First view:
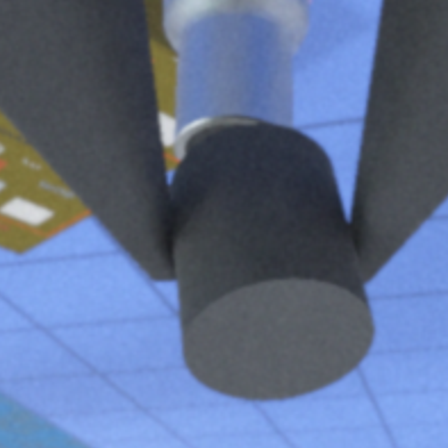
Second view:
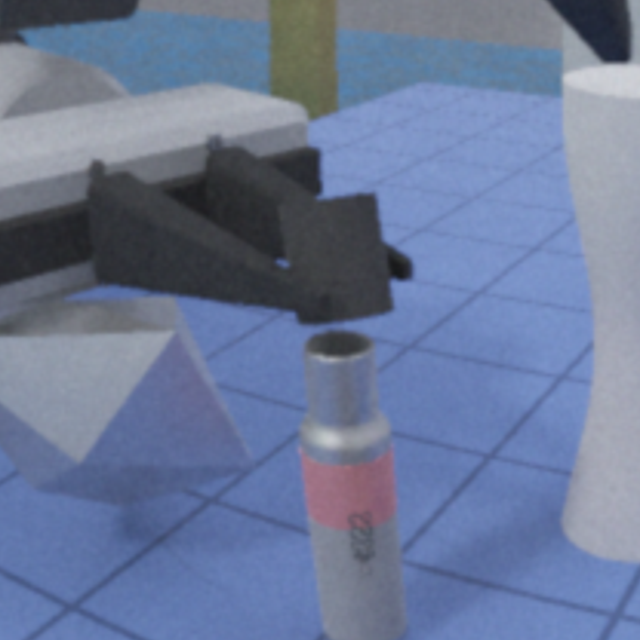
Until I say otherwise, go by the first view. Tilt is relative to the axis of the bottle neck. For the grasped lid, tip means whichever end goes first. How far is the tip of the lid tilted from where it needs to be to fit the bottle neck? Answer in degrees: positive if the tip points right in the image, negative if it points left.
-7°

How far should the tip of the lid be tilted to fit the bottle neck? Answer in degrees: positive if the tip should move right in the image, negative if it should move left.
+7°

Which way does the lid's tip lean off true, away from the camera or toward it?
Away

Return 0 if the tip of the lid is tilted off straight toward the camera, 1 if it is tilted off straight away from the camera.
1

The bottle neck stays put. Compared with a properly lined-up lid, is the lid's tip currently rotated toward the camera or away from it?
The tip is rotated 18° away from the camera.

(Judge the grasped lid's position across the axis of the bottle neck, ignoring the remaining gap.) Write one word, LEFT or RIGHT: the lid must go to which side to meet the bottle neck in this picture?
LEFT
